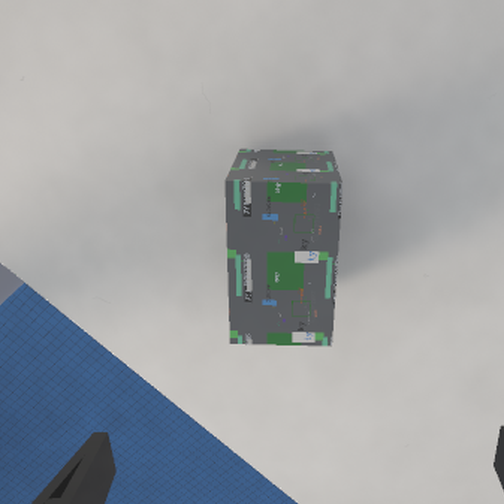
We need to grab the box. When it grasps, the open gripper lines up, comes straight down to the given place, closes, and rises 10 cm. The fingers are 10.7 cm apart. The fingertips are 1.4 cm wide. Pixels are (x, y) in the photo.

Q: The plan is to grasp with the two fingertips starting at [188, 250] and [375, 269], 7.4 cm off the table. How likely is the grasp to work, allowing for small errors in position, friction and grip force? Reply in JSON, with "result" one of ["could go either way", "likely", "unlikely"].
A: {"result": "likely"}
